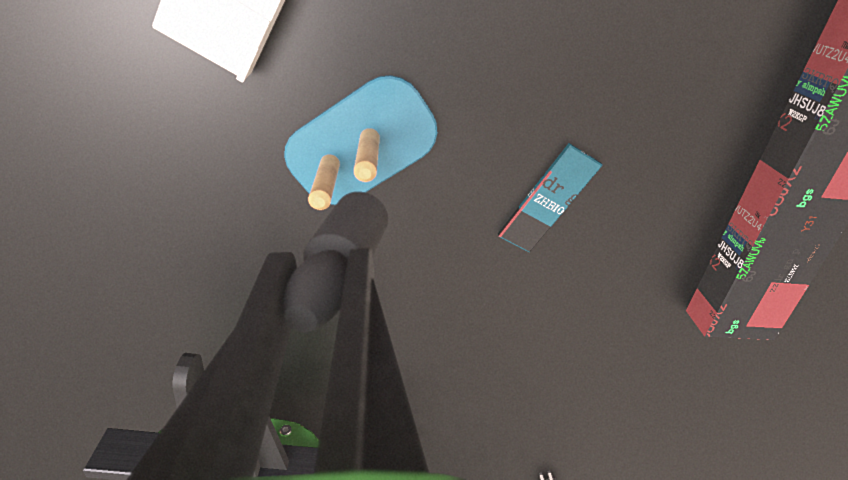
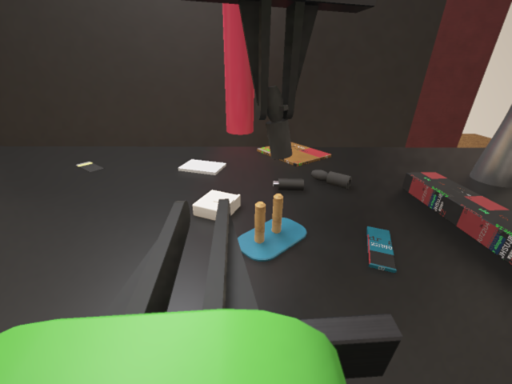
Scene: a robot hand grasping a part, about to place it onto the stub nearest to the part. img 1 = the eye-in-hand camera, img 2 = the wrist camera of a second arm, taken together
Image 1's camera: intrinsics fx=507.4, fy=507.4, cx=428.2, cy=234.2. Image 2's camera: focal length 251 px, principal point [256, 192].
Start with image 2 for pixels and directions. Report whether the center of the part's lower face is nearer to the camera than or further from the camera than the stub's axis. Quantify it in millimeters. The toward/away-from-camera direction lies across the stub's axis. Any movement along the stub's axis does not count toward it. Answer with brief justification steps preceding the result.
Image 2: leading end at [281, 156], stub at [278, 194]
Image 1: leading end at [361, 215], stub at [364, 173]
Let g be the gap along the axis, d the offset away from image 2's camera, and s the offset to the right in image 2
s ≈ 0.5 mm
In image 2 it looks 25.9 mm out along the axis: 0.9 g + 0.44 d = 25.9
In image 1 it looks 10.9 mm out along the axis: 0.43 g - 0.9 d + 0.1 s = 10.9
Solving: g = 28.1 mm, d = 1.4 mm
Answer: further, 1.4 mm
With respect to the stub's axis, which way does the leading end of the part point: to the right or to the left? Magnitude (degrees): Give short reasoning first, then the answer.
Leading end at [281, 156]
30 mm back along its center line: [274, 109]
If it were straight, that would be at [284, 109]
The difference has a component of 10.0 px to the left
At about 1.63 px/mm, that's 10.0 / 1.63 = 6.1 mm
Its rear end leans asin(6.1 / 30) = 12° that way, so its leading end points to the right
Answer: right, 12°
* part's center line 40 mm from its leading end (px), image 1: [306, 308]
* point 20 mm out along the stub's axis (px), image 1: [360, 204]
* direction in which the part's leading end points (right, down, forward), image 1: [0.15, -0.48, 0.87]
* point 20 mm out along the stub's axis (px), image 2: [280, 168]
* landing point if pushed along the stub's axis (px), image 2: [279, 194]
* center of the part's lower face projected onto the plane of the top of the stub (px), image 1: [367, 170]
